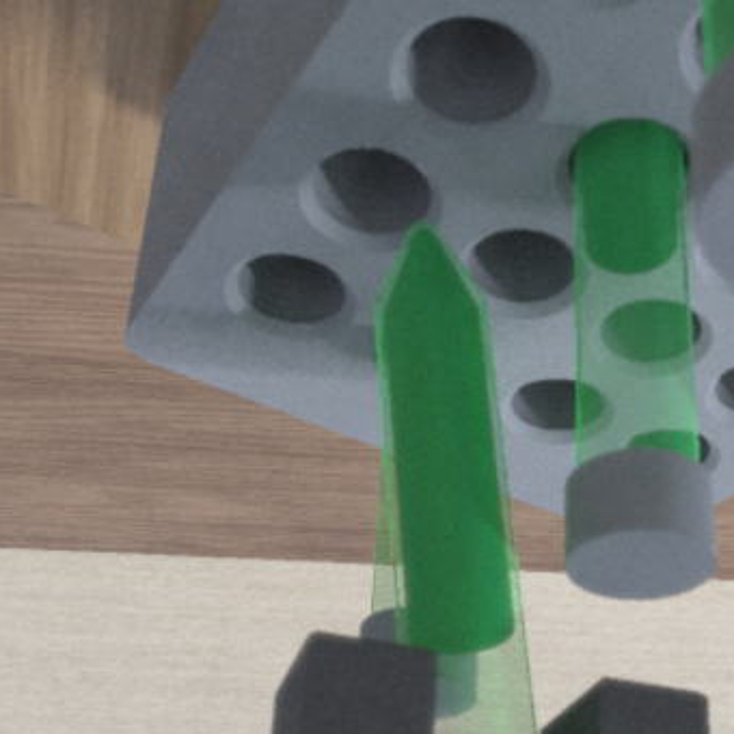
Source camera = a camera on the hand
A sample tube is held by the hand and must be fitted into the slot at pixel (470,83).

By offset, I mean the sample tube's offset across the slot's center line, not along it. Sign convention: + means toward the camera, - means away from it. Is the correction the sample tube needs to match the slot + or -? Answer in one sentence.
The correction is +.

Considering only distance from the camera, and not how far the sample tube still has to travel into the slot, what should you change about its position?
Move it closer to the camera

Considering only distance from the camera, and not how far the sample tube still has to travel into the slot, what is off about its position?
It is too far from the camera

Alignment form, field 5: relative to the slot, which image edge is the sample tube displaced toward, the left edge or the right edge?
Left edge

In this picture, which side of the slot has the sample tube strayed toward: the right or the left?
It has strayed toward the left.

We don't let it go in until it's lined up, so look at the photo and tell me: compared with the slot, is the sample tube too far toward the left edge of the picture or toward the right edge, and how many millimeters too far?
Toward the left edge, 3.7 mm

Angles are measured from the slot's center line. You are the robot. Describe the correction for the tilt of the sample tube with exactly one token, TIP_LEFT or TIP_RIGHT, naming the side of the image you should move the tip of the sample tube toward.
TIP_RIGHT
